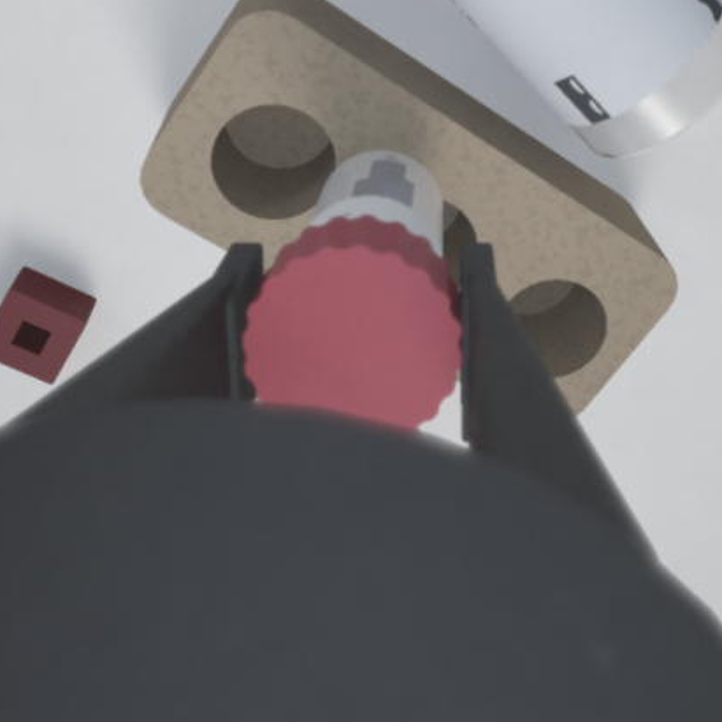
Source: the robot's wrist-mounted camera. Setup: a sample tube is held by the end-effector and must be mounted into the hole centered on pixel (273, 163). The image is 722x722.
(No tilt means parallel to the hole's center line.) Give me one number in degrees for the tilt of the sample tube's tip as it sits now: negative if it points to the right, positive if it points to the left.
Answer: -6°

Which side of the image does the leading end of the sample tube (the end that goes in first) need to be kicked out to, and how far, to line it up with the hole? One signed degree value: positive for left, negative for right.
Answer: 6°

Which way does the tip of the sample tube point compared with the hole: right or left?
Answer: Right

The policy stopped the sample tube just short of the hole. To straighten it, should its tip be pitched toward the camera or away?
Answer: Its tip should be pitched toward the camera.

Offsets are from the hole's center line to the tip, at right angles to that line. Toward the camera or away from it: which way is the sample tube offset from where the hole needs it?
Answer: Away

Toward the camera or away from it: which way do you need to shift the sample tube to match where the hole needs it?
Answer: Toward

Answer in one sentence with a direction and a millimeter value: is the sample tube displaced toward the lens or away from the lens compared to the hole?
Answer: It is displaced 6.1 mm away from the lens.

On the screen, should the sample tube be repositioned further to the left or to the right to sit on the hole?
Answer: It should be repositioned further to the left.
